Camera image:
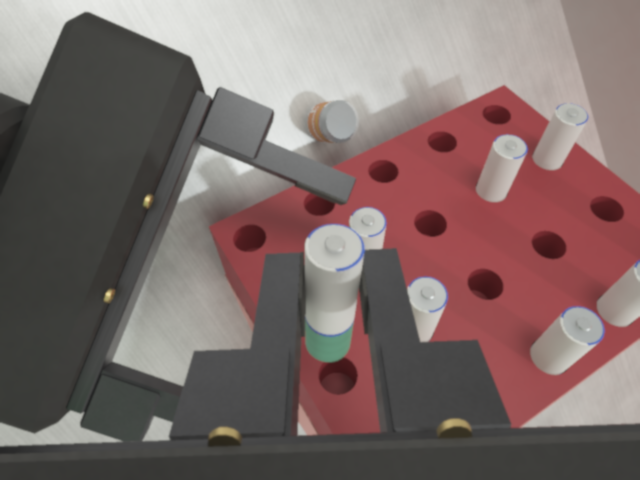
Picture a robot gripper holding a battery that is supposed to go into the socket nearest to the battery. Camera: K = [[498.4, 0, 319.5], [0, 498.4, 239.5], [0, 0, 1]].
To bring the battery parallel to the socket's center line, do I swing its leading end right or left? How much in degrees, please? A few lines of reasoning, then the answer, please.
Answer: Leading end at (327, 341)
50 mm back along its center line: (334, 245)
If it were straight, that would be at (327, 261)
The difference has a component of 7.3 px right
At about 4.23 px/mm, that's 7.3 / 4.23 = 1.7 mm
Its rear end leans asin(1.7 / 50) = 2° that way, so its leading end points left
So: 2 degrees right
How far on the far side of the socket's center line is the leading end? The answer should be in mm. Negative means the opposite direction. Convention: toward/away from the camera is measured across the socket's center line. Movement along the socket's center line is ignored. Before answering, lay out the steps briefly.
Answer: Leading end at (327, 341), socket at (338, 375)
Gap along the axis ≈ 38.2 mm
Pushed straight in, it lands at (328, 379)
Its miss has a component of 4.3 px to the near side
Scale that way ≈ 2.58 px/mm
Offset = 4.3 / 2.58 = 1.7 mm
So: -1.7
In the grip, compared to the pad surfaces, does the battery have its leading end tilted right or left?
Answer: Left
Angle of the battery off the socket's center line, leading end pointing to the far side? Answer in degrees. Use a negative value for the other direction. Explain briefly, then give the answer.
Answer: If it were straight, the battery would be seen about 22° from end-on
It's seen about 27° from end-on
Its rear end leans 27 - 22 = 5° to the far side, so its leading end points to the near side
So: -5
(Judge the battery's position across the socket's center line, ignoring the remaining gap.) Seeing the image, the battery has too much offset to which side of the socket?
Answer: The left
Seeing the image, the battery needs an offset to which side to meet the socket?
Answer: The right
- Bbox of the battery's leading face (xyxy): [305, 321, 350, 362]
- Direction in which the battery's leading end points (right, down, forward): [-0.02, 0.62, 0.79]
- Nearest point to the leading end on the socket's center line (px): (339, 336)
